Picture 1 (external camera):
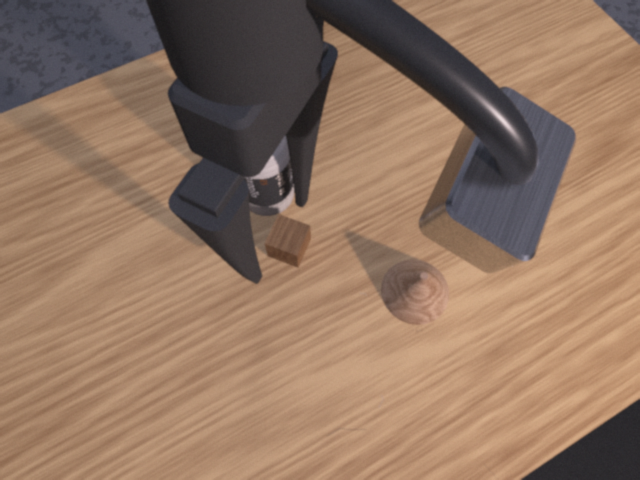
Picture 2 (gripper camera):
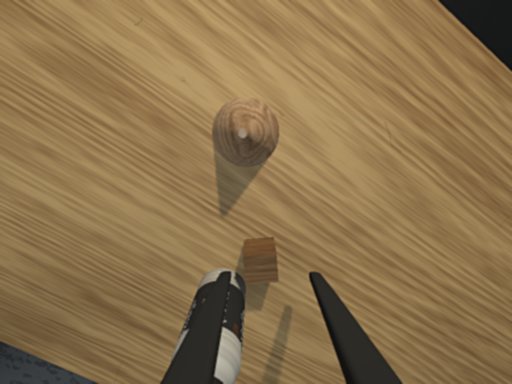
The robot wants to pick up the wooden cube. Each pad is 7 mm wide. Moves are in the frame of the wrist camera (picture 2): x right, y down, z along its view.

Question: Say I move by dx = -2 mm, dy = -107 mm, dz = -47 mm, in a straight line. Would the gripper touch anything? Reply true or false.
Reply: false
